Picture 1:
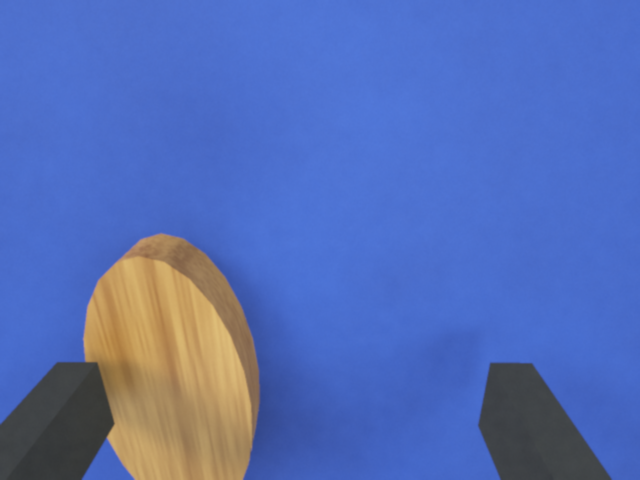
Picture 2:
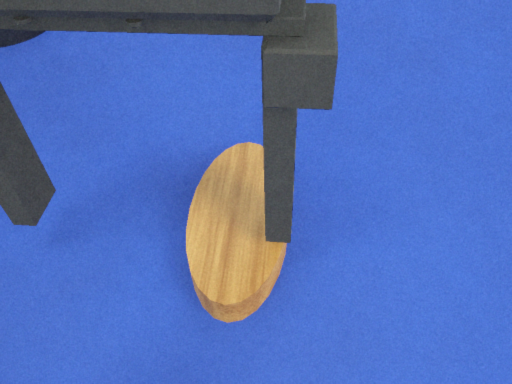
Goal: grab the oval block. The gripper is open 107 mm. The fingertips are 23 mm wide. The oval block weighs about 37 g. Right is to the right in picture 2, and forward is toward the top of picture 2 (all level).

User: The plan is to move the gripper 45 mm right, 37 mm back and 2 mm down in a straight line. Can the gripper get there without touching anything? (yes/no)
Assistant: yes
